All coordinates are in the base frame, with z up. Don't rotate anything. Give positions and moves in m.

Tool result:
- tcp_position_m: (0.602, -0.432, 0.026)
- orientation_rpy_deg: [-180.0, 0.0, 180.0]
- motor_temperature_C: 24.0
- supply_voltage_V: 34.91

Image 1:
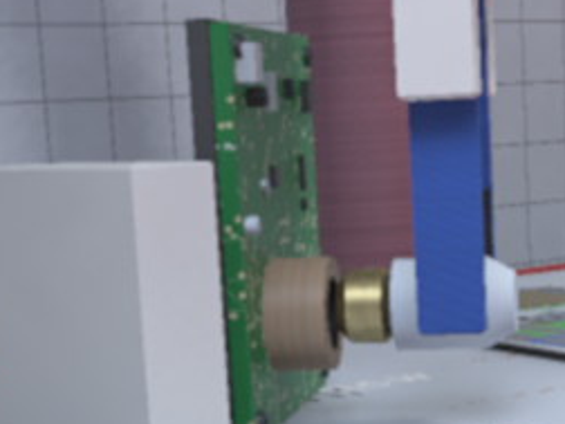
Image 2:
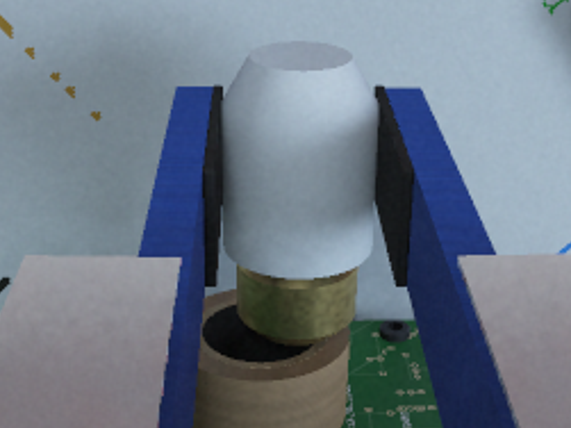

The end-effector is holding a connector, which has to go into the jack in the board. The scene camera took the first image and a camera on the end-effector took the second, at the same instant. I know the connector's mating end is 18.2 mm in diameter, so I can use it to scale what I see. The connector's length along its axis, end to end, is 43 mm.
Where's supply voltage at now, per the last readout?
34.91 V

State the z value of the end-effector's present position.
0.026 m
